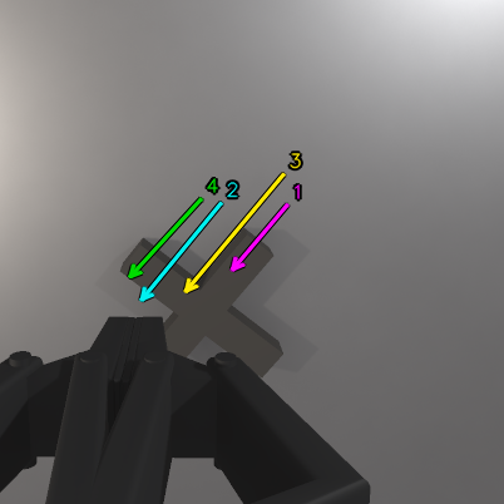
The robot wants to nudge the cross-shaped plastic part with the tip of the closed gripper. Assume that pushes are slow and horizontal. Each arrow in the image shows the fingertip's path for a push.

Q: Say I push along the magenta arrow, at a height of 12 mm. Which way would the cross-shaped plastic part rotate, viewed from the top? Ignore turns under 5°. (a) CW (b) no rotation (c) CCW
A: b
